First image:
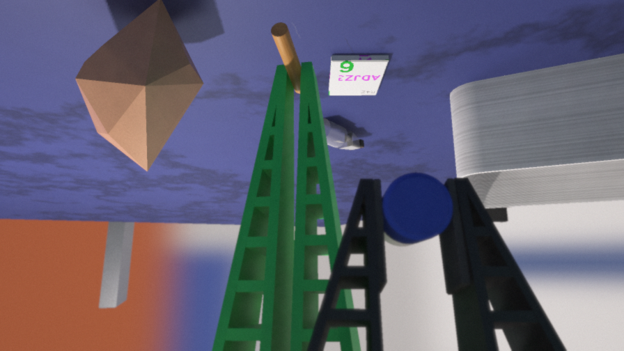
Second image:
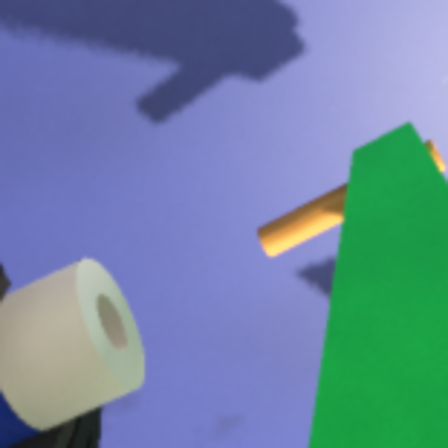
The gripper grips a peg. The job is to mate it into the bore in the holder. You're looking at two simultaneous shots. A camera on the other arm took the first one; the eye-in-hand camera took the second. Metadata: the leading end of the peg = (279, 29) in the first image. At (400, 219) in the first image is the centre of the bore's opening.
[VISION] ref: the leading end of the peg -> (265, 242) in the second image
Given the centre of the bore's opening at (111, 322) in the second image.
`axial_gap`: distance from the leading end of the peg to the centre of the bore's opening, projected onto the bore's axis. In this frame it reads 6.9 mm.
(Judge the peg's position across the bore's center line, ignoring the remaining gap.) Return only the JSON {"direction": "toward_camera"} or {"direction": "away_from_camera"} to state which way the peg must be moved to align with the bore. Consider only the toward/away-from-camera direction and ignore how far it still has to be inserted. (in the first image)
{"direction": "toward_camera"}

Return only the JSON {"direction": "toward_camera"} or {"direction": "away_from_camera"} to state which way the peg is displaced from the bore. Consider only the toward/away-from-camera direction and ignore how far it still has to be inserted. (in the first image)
{"direction": "away_from_camera"}

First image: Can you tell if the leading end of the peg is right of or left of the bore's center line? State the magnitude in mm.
32.4 mm left

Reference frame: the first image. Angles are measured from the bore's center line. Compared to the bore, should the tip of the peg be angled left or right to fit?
Right.

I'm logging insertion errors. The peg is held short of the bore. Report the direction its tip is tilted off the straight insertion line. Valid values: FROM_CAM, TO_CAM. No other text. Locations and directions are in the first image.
FROM_CAM
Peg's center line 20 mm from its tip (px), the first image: (292, 65)
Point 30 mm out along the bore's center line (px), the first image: (387, 230)
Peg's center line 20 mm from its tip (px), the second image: (362, 192)
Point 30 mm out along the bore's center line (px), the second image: (380, 199)
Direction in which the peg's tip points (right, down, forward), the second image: [-0.86, 0.46, 0.22]
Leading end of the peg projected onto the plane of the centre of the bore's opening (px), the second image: (231, 257)
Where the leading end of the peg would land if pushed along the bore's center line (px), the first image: (275, 15)

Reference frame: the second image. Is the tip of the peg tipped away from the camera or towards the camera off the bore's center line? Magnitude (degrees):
8° away

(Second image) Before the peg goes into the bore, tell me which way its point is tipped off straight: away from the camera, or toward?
Away
